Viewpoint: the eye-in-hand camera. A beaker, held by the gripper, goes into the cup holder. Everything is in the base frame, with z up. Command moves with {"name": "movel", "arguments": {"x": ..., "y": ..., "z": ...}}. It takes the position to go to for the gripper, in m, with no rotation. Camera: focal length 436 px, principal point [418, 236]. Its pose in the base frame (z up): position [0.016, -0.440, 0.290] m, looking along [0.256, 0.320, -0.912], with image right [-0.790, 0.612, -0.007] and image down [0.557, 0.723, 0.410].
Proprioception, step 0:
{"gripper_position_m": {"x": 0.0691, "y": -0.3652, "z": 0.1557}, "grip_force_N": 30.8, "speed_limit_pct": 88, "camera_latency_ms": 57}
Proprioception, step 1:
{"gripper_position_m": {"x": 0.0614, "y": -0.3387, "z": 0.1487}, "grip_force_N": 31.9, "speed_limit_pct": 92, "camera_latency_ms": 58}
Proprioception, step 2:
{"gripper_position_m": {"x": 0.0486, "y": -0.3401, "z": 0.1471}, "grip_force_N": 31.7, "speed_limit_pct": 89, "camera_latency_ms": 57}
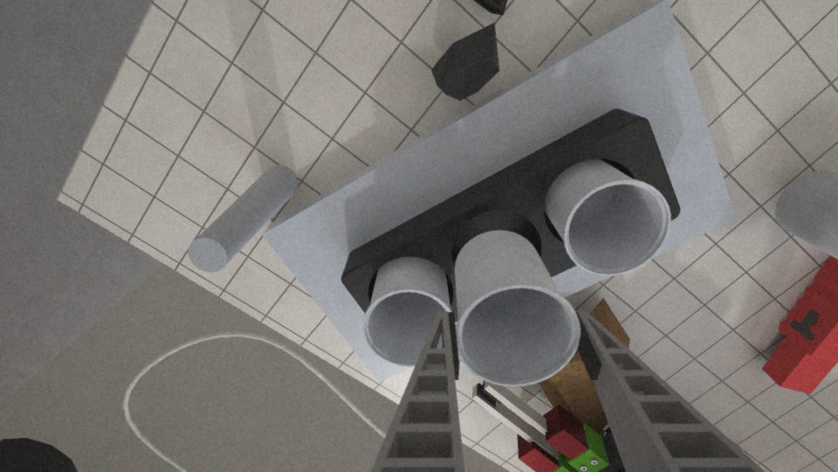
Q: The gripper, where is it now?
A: {"x": 0.0486, "y": -0.3401, "z": 0.1471}

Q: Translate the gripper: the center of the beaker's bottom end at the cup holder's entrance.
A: {"name": "movel", "arguments": {"x": 0.0471, "y": -0.3363, "z": 0.1245}}

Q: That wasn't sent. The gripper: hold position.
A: {"name": "movel", "arguments": {"x": 0.0486, "y": -0.3401, "z": 0.1471}}
